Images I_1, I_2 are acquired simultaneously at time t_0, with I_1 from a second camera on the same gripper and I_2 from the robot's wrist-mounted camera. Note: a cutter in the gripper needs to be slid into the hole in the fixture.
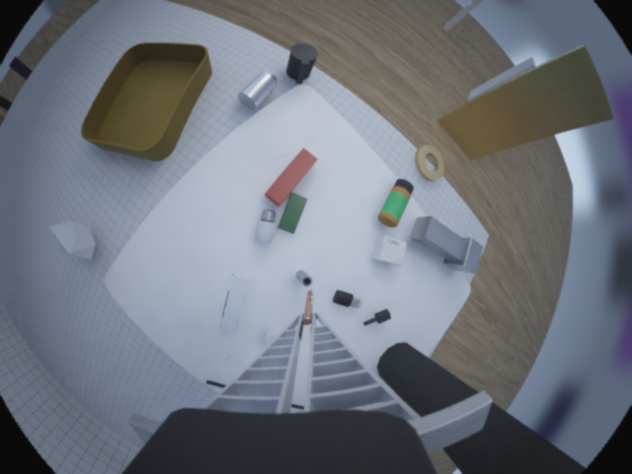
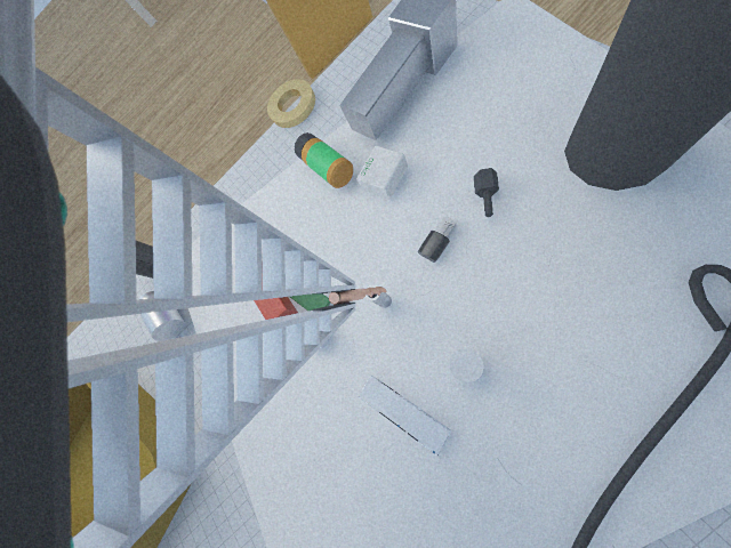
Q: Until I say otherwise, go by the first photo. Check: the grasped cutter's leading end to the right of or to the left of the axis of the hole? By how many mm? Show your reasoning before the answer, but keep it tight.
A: Leading end at (310, 292), hole at (307, 281)
Gap along the axis ≈ 7.4 mm
Pushed straight in, it lands at (309, 290)
Its miss has a component of 2.0 px right
Scale that way ≈ 0.93 px/mm
Offset = 2.0 / 0.93 = 2.2 mm
So: 2.2 mm right
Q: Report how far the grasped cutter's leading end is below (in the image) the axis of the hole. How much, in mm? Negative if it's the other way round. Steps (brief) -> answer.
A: Leading end at (310, 292), hole at (307, 281)
Gap along the axis ≈ 7.4 mm
Pushed straight in, it lands at (309, 290)
Its miss has a component of 9.2 px toward the bottom of the picture
Scale that way ≈ 0.92 px/mm
Offset = 9.2 / 0.92 = 10.0 mm
So: 10.0
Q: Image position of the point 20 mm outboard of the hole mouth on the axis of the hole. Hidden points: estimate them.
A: (311, 285)
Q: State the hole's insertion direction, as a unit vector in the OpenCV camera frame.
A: [-0.25, 0.01, 0.97]
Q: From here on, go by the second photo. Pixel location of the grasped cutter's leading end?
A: (382, 290)
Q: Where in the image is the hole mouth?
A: (372, 292)
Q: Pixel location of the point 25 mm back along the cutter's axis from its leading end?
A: (371, 292)
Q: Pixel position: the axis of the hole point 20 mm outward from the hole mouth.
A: (363, 287)
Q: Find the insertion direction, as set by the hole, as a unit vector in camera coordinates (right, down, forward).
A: [0.30, 0.24, 0.92]
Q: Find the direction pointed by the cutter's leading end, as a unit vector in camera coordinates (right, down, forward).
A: [0.34, -0.01, 0.94]
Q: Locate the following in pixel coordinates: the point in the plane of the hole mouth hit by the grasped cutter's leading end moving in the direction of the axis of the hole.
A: (385, 292)
